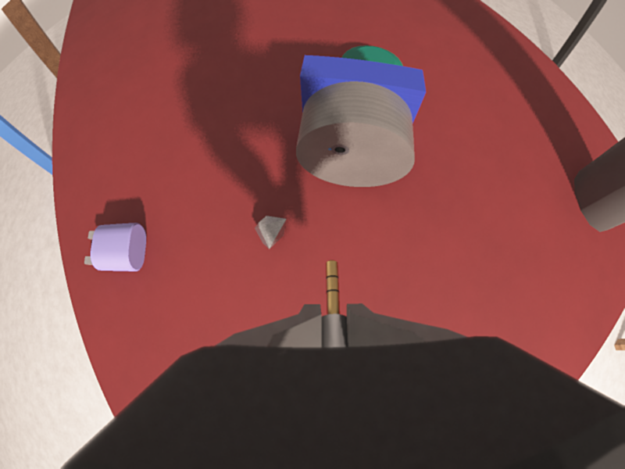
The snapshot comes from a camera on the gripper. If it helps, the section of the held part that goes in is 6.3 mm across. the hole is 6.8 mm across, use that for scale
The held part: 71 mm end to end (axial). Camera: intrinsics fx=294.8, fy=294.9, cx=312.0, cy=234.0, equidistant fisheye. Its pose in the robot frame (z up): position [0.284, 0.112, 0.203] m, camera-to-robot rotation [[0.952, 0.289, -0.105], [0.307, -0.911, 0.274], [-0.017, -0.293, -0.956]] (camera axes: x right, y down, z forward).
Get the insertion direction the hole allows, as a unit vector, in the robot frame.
[-0.19, 0.98, 0.00]
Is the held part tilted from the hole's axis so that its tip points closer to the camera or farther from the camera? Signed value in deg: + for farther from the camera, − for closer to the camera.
16
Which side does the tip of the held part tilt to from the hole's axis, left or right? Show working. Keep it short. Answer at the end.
Tip at [331, 261]
30 mm back along its center line: [333, 317]
If it were straight, that would be at [325, 320]
The difference has a component of 7.8 px right
At about 2.06 px/mm, that's 7.8 / 2.06 = 3.8 mm
Its tail end leans asin(3.8 / 30) = 7° that way, so its tip points left
Final answer: Left
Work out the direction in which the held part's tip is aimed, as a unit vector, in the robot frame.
[-0.30, 0.91, -0.28]
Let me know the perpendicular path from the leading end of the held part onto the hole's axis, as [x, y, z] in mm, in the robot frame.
[-1.5, -0.3, -2.8]
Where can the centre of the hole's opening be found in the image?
[340, 149]
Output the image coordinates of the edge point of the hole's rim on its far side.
[339, 152]
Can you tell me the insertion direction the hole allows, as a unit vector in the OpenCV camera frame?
[0.12, -0.95, 0.29]
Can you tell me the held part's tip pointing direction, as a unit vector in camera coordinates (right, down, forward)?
[0.00, -0.84, 0.55]
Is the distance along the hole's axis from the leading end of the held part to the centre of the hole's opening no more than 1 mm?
No
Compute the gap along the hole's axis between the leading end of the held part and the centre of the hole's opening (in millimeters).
69.7 mm
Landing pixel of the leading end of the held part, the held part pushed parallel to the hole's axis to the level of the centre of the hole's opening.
[342, 147]
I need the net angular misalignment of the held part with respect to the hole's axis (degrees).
17°
